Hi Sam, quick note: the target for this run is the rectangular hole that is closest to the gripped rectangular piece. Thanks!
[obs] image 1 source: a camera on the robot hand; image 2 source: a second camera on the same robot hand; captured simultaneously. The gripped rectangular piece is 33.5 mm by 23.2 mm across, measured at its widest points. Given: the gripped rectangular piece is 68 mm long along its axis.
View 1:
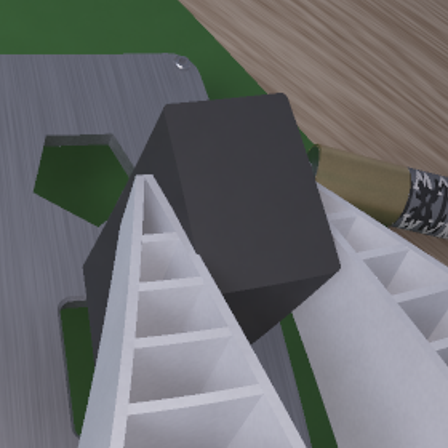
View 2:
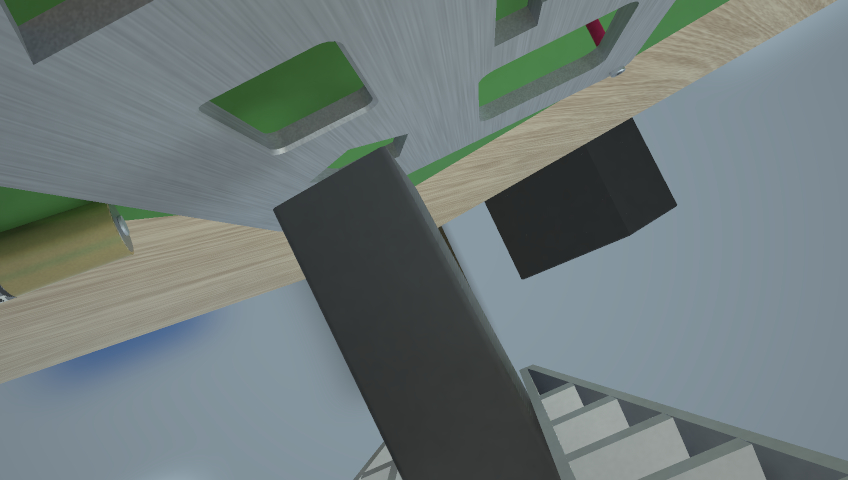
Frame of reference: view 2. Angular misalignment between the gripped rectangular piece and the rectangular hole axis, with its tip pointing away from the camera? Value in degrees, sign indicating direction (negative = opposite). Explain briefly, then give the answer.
Tip at x=353, y=197
50 mm back along its center line: x=470, y=423
If it were straight, that would be at x=457, y=424
The difference has a component of 7.2 px toward the camera
At about 1.31 px/mm, that's 7.2 / 1.31 = 5.5 mm
Its back end leans asin(5.5 / 50) = 6° that way, so its tip points away from the camera
=> +6
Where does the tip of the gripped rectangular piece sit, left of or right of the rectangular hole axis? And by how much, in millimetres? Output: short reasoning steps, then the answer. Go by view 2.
Tip at x=353, y=197, rectangular hole at x=299, y=108
Gap along the axis ≈ 21.7 mm
Pushed straight in, it lands at x=311, y=104
Its miss has a component of 12.0 px right
Scale that way ≈ 4.83 px/mm
Offset = 12.0 / 4.83 = 2.5 mm
=> Right, 2.5 mm
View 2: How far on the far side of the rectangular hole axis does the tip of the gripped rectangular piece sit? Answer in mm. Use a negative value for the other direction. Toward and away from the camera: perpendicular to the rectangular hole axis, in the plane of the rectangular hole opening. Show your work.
View 2: tip at x=353, y=197, rectangular hole at x=299, y=108
View 1: tip at x=140, y=324, rectangular hole at x=122, y=362
Let g be the gap along the axis, d the offset away from view 2's camera, and s the offset to the right in view 2
s ≈ 2.5 mm
In view 2 it looks 20.3 mm out along the axis: 0.92 g + 0.39 d = 20.3
In view 1 it looks -2.5 mm across the axis (right is positive): -0.59 d - 0.81 s = -2.5
Solving: g = 21.7 mm, d = 0.8 mm
=> +0.8
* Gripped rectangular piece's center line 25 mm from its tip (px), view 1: x=173, y=286
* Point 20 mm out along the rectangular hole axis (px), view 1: x=148, y=331
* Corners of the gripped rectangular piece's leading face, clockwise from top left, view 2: x=270, y=209, x=384, y=144, x=416, y=188, x=331, y=236
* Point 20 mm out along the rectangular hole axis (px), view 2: x=339, y=194
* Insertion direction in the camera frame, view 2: [-0.42, -0.90, 0.09]
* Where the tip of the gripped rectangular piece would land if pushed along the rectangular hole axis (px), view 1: x=112, y=359
